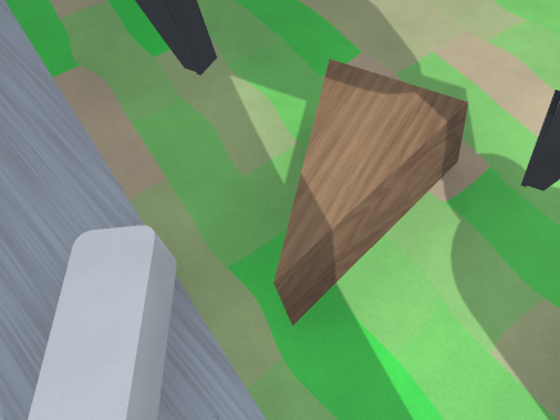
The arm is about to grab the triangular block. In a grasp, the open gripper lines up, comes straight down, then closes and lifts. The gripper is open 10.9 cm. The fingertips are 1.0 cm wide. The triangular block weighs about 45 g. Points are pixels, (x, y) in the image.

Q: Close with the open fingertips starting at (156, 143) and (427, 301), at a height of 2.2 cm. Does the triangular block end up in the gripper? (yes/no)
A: yes
